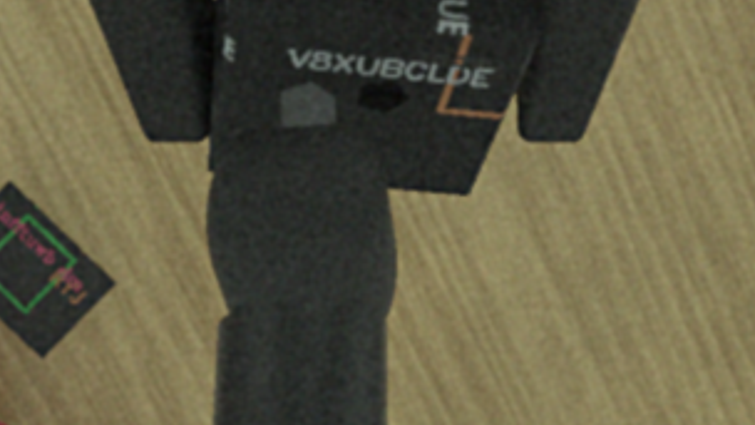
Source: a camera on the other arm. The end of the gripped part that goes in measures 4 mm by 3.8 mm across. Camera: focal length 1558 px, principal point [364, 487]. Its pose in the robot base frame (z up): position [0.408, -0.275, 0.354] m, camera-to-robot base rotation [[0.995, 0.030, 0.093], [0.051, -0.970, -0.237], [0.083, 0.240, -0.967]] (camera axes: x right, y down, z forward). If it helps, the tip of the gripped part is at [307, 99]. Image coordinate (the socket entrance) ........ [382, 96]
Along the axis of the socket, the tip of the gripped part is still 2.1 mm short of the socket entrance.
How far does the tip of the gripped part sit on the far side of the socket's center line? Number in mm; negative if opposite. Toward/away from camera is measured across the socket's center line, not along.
-2.6
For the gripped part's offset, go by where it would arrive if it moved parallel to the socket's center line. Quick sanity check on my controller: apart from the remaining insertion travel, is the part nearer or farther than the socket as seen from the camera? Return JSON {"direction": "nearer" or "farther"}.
{"direction": "nearer"}
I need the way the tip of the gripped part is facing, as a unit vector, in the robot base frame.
[0.02, 0.77, -0.64]
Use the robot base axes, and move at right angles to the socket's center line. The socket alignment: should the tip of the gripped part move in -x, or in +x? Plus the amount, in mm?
5.9 mm +x
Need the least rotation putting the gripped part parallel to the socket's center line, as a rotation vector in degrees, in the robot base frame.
[5, 1, 1]
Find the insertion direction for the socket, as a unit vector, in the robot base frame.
[0.00, 0.82, -0.57]
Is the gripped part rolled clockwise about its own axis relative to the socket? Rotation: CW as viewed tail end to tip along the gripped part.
no
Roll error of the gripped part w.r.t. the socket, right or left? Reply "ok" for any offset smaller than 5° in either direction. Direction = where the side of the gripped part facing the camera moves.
left
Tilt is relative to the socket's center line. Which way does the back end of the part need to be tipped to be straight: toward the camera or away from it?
The back end needs to be tipped away from the camera.
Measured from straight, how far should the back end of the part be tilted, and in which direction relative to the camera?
5°, away from the camera
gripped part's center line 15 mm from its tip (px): [303, 267]
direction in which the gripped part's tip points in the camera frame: [0.00, -0.90, 0.43]
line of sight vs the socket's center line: 55°
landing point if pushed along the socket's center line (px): [307, 76]
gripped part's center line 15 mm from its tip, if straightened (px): [305, 276]
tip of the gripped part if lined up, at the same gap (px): [382, 119]
